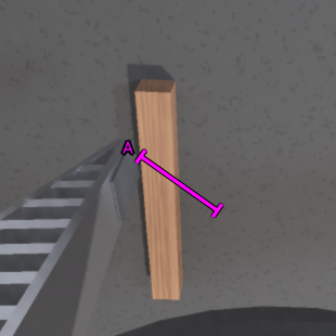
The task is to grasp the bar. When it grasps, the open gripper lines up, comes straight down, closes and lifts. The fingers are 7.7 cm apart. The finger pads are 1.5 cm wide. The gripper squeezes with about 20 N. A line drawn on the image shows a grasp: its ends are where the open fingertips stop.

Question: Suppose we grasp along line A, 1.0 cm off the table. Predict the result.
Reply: A finger hits the bar on the way in.
